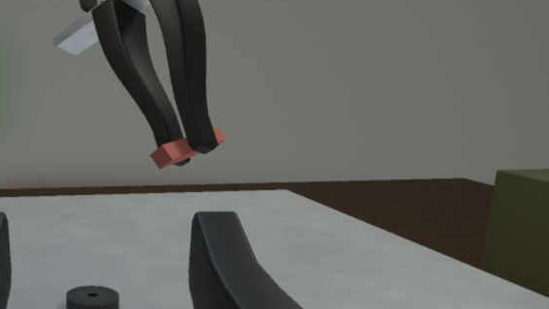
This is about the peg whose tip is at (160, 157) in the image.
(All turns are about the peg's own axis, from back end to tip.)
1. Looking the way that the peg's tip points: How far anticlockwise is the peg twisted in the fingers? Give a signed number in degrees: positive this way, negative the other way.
-10

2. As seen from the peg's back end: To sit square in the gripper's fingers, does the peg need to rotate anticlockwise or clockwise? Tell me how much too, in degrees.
Anticlockwise, 10 degrees
